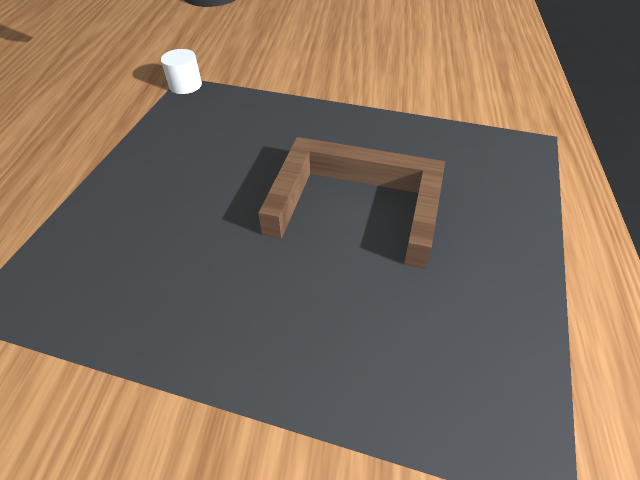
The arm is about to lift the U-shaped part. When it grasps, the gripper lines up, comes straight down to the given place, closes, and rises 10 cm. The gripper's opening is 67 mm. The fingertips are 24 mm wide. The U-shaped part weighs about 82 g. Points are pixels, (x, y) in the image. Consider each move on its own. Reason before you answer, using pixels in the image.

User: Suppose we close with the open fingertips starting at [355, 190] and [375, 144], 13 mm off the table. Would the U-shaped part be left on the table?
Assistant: Way in: clear.
The fingers overlap it by 14 mm from their tips.
Width at the pads: 18 mm
Once gripped, the pads press on it head-on.
Weight: about 82 g
Center of mass: [359, 186], 27 mm horizontally from the middle of where it's gripped
The pads can hold that.
Answer: No.

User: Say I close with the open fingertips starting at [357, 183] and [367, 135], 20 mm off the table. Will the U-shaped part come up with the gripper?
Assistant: Way in: clear.
The fingers overlap it by 7 mm from their tips.
Width at the pads: 18 mm
Once gripped, the pads press on it head-on.
Weight: about 82 g
Center of mass: [359, 186], 28 mm horizontally from the middle of where it's gripped
The pads can hold that.
Answer: Yes.
